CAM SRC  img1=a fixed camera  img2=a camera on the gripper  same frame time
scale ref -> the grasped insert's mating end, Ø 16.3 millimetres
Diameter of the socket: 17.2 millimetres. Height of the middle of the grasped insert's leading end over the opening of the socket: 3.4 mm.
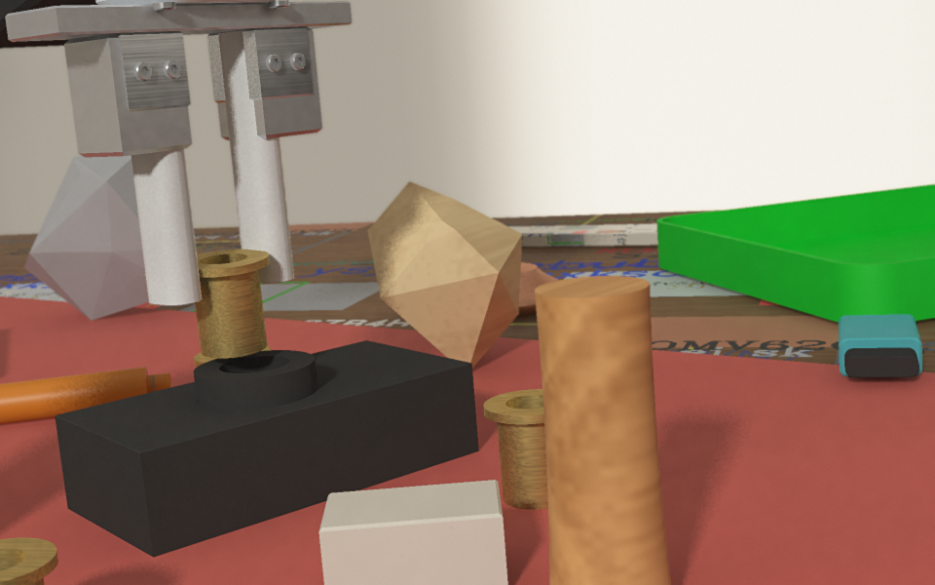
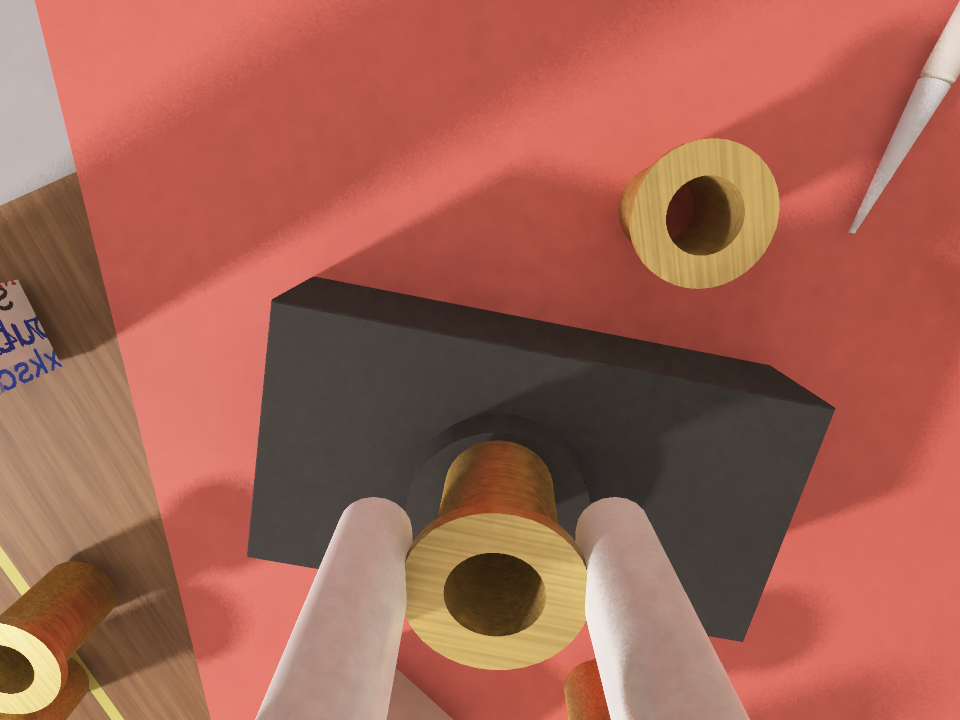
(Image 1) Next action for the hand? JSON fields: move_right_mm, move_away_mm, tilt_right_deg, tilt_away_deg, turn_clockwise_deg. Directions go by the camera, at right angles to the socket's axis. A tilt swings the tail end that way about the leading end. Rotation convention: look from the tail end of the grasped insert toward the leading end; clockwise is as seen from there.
{"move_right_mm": 4.5, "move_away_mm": -5.4, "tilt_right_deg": 0, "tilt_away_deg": 3, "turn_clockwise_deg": 0}
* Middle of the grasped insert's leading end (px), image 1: [234, 348]
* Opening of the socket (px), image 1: [254, 364]
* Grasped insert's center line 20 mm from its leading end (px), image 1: [225, 270]
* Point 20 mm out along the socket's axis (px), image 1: [245, 284]
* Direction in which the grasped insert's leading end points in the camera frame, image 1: [0.07, 0.97, 0.24]
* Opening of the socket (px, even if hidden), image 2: [498, 517]
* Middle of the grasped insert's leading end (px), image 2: [498, 489]
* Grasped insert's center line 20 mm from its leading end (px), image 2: [495, 579]
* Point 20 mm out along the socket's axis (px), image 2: [501, 603]
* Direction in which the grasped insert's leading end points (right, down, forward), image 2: [0.05, -0.33, 0.94]
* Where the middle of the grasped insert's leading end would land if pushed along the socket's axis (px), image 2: [498, 478]
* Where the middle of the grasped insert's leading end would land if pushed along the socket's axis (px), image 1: [235, 361]
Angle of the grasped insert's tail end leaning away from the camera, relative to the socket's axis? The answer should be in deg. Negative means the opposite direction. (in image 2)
2.4
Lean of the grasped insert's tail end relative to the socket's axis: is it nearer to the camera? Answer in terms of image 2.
No
